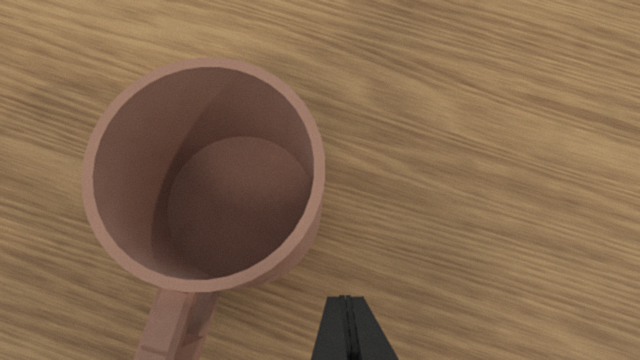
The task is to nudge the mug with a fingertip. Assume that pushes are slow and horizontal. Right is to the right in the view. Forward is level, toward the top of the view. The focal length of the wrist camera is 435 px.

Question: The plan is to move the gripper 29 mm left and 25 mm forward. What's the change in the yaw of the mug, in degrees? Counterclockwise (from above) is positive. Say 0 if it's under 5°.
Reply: 0

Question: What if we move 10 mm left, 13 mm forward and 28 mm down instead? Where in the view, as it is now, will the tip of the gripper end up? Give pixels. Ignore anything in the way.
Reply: (312, 270)

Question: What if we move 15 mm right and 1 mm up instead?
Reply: (391, 308)
